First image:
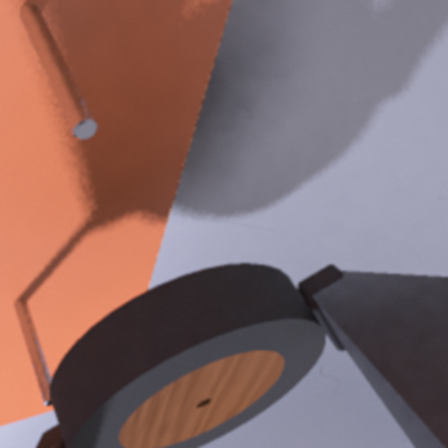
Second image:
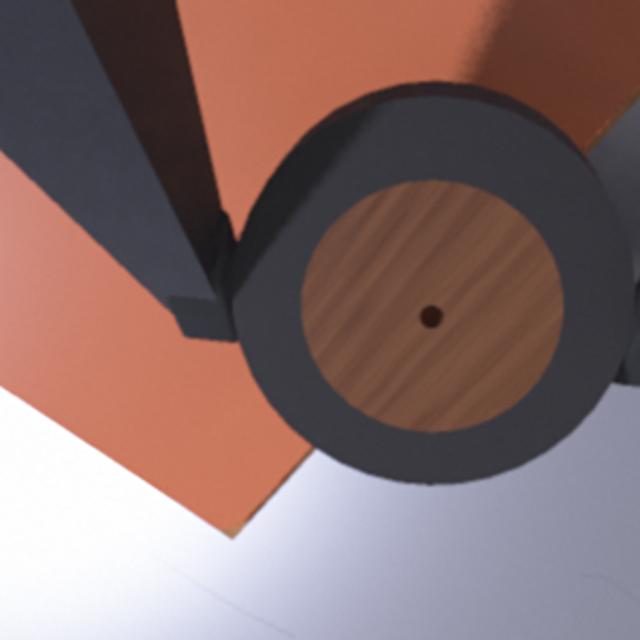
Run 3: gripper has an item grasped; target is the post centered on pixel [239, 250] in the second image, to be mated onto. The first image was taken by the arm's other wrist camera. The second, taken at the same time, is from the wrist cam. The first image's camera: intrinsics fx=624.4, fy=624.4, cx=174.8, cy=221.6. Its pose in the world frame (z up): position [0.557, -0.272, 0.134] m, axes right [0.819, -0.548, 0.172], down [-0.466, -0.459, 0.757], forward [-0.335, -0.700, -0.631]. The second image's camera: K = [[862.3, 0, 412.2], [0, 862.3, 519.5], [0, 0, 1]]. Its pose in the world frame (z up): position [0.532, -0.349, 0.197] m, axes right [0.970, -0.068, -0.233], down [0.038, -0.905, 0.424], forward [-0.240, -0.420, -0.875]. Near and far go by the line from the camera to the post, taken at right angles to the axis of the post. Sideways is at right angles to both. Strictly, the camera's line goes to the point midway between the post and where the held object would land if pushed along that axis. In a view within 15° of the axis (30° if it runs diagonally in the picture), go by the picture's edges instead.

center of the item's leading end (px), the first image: (176, 345)
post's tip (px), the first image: (51, 403)
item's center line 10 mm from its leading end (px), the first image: (197, 389)
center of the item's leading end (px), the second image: (433, 282)
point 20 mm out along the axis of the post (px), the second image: (204, 300)
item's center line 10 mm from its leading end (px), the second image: (432, 308)
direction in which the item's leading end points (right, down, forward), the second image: [0.04, -0.57, 0.82]
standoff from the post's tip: 3 mm
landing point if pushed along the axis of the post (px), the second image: (434, 276)
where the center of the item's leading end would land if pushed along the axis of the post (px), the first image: (171, 334)
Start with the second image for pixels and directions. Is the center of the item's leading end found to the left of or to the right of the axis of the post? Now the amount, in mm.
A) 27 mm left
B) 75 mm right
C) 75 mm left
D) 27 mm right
D
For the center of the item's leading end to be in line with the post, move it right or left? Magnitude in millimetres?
27 mm left
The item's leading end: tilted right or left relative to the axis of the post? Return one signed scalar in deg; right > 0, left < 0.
-1
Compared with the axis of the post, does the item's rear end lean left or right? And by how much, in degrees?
1 degree right
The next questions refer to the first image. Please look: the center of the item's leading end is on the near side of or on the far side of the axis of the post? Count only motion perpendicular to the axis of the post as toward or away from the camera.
near side
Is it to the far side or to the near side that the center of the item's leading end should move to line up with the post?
far side
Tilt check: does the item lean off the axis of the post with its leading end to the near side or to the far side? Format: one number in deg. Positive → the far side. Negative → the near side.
0
